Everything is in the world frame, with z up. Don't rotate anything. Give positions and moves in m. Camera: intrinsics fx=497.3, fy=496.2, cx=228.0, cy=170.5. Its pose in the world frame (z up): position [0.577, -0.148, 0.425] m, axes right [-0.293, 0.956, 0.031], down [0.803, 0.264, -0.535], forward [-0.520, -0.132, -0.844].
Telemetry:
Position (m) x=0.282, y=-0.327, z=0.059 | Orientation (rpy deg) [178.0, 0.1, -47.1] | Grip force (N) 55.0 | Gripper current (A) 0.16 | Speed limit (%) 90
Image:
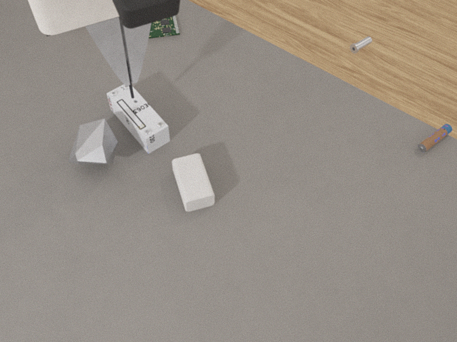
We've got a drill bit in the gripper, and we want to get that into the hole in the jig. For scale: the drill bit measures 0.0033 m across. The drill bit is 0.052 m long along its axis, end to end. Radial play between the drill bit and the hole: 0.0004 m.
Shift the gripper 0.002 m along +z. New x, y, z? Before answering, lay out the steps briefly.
Now at x=0.282, y=-0.327, z=0.059
Move by x=0.000, y=0.000, z=0.002
x: 0.282 + 0.000 = 0.282
y: -0.327 + 0.000 = -0.327
z: 0.059 + 0.002 = 0.061
Answer: x=0.282, y=-0.327, z=0.061
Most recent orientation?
[178.0, 0.1, -47.1]
